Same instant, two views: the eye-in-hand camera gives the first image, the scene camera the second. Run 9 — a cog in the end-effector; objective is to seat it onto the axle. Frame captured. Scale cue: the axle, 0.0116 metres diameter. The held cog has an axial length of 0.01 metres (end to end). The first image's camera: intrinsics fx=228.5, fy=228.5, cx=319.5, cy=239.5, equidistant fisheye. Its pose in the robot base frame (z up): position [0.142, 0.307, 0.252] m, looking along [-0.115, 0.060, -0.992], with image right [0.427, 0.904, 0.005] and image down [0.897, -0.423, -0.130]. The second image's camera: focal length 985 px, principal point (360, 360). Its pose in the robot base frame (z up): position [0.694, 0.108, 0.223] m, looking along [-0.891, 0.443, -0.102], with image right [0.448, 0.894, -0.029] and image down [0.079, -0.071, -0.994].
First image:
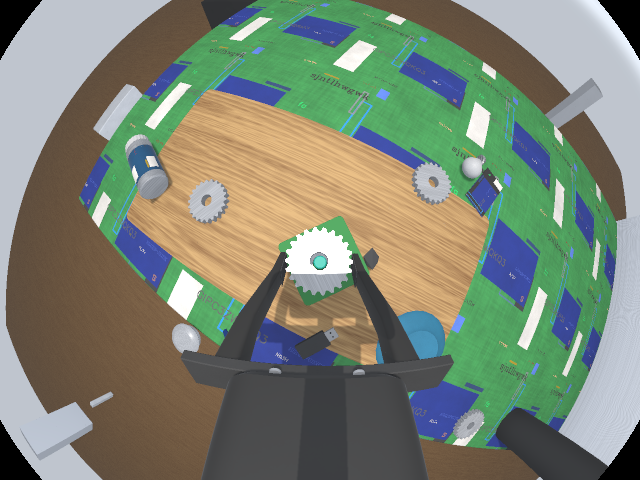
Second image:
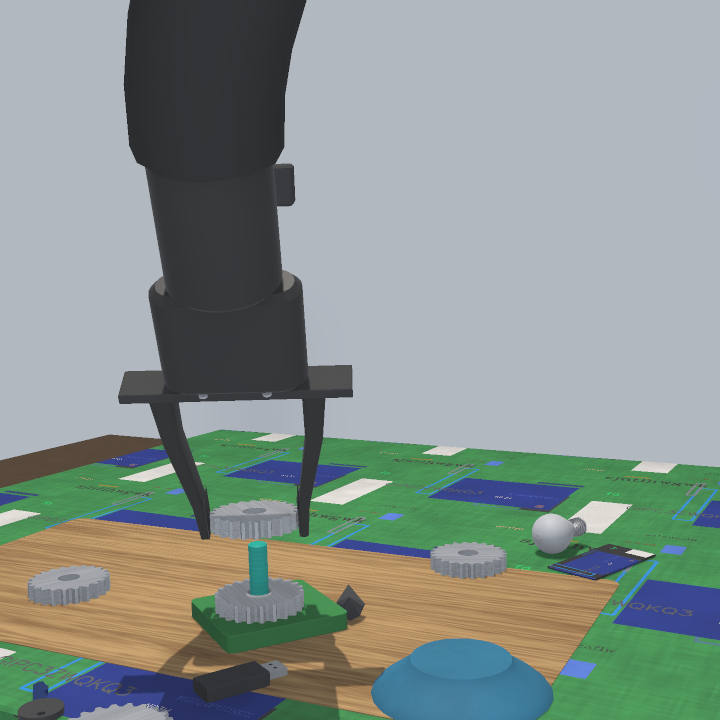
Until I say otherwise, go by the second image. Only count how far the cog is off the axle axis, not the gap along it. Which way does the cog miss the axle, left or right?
left
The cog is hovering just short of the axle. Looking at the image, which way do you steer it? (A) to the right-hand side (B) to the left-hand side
A
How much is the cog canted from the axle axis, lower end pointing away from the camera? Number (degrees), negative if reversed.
0
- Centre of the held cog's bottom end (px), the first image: (319, 261)
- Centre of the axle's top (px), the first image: (320, 262)
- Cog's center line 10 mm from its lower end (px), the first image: (319, 261)
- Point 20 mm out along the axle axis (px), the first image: (320, 261)
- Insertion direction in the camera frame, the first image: [0.00, 0.13, 0.99]
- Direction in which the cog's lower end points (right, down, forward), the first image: [0.00, 0.13, 0.99]
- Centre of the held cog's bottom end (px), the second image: (255, 527)
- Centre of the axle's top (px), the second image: (257, 543)
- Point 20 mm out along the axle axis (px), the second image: (256, 511)
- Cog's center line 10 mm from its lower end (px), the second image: (254, 511)
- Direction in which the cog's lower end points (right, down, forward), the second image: [0.03, 0.99, 0.10]
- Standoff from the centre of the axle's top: 9.9 mm
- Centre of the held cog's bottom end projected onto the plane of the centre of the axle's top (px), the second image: (255, 543)
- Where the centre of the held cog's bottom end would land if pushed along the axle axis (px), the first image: (319, 262)
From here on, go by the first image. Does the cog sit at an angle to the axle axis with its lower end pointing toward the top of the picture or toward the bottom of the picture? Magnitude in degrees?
0°
